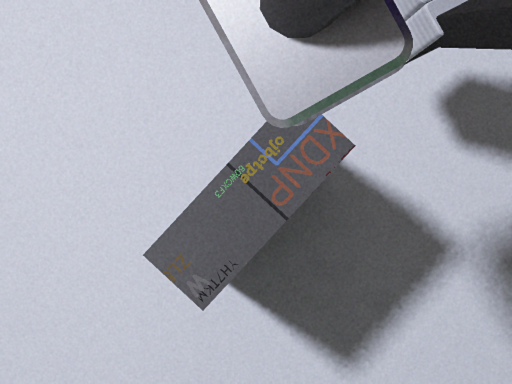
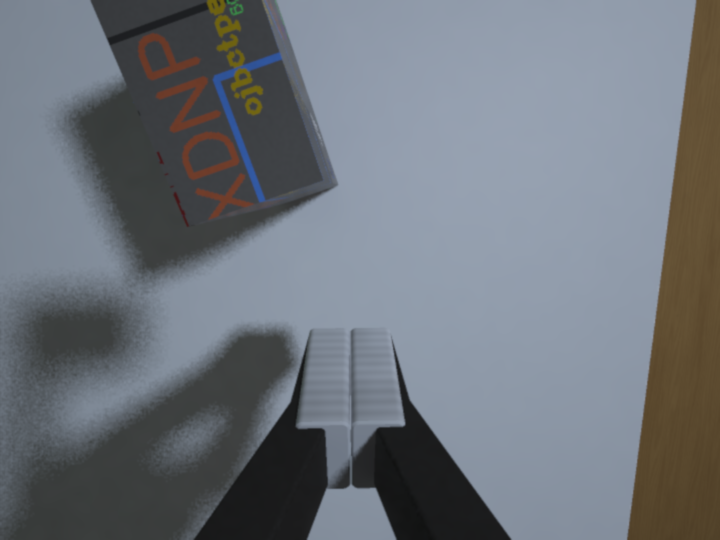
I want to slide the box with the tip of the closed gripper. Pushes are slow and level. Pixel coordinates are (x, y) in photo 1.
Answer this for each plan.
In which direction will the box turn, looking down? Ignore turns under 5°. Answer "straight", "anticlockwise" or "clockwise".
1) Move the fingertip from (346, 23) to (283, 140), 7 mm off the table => straight
